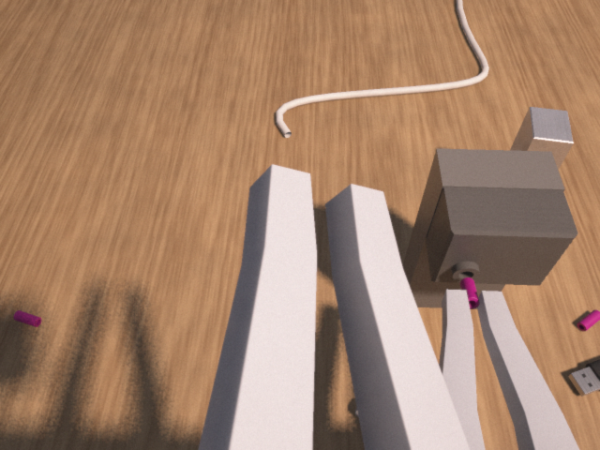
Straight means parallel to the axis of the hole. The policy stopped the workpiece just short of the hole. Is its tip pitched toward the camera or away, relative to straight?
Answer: Its tip is pitched away from the camera.
